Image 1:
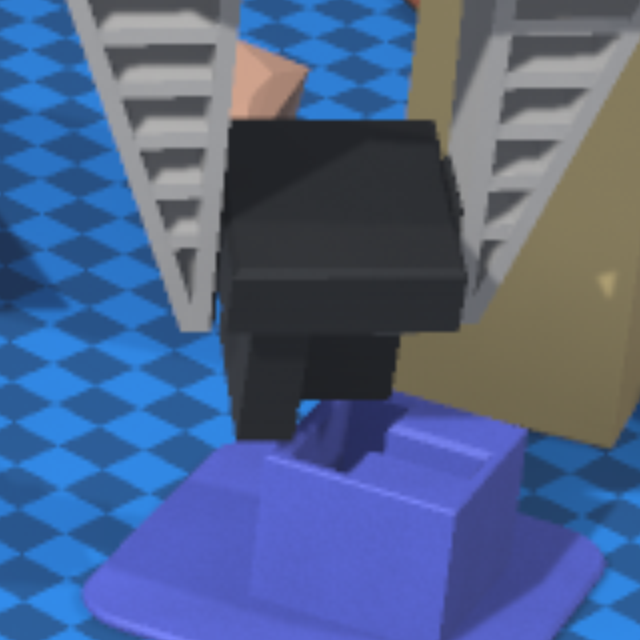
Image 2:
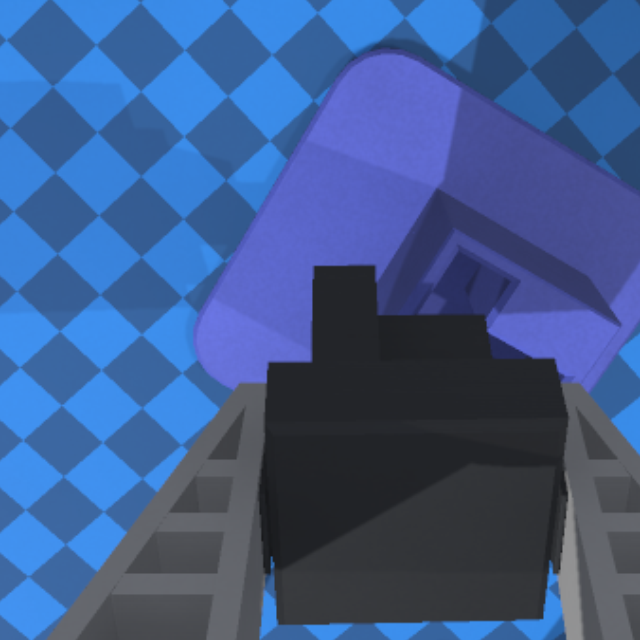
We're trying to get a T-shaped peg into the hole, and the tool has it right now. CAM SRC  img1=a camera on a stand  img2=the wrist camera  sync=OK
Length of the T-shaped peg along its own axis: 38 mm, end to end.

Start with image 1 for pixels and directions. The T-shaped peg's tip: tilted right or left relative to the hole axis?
Left
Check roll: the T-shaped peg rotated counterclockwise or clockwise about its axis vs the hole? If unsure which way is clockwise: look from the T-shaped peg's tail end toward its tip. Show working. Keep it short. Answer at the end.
Across its tip, its midline runs from [234, 390] to [377, 389]
Matched to the hole, that would run from [241, 363] to [372, 417]
So it's rolled about 32° counterclockwise
So: Counterclockwise
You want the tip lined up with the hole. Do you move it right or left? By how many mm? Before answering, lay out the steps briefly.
Tip at [306, 390], hole at [397, 441]
Gap along the axis ≈ 4.3 mm
Pushed straight in, it lands at [303, 416]
Its miss has a component of 96.8 px left
Scale that way ≈ 7.01 px/mm
Offset = 96.8 / 7.01 = 13.8 mm
So: Right, 13.8 mm
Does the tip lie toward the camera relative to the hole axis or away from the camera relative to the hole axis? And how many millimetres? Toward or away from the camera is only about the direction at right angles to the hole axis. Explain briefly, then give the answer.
Image 1: tip at [306, 390], hole at [397, 441]
Image 2: tip at [399, 329], hole at [484, 361]
Let g be the gap along the axis, d the offset away from image 1's camera, and s the offset to the right in image 1
s ≈ -13.8 mm
In image 1 it looks 5.6 mm out along the axis: 0.88 g + 0.48 d + 0.01 s = 5.6
In image 2 it looks -8.1 mm out along the axis: 0.4 g - 0.77 d + 0.49 s = -8.1
Solving: g = 4.3 mm, d = 4.0 mm
So: Away, 4.0 mm
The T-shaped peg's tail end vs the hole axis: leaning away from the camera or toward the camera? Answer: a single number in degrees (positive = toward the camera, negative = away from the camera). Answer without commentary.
16
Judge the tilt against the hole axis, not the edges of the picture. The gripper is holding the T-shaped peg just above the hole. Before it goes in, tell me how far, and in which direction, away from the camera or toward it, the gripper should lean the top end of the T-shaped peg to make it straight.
16 degrees, away from the camera
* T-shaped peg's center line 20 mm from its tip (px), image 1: [321, 288]
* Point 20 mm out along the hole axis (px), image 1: [413, 317]
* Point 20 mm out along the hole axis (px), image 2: [506, 420]
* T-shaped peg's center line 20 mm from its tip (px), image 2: [406, 425]
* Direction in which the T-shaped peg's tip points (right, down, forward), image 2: [-0.03, -0.60, 0.80]
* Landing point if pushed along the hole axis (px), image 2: [396, 318]
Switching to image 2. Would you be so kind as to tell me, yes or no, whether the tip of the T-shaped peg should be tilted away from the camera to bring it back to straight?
Yes
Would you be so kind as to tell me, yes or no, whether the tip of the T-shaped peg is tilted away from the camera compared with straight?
No
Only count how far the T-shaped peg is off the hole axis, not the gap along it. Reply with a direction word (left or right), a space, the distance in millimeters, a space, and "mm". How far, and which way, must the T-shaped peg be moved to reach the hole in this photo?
right 10.2 mm
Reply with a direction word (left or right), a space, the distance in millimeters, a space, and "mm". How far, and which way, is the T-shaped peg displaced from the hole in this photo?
left 10.2 mm
